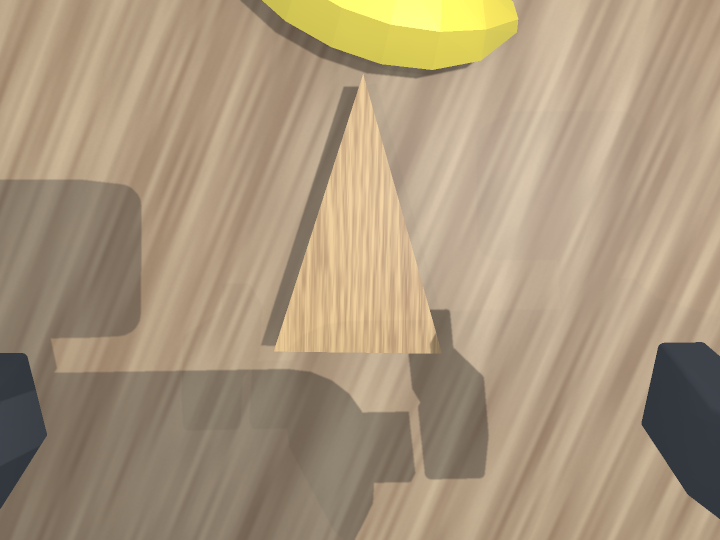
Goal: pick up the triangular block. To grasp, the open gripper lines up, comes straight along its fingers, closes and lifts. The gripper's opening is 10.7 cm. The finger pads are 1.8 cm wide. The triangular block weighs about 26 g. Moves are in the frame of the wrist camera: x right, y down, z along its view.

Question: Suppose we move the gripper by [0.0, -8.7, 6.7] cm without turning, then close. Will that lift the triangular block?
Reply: No

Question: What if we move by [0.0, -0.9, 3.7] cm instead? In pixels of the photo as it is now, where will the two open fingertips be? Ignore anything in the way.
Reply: [117, 326] and [579, 319]
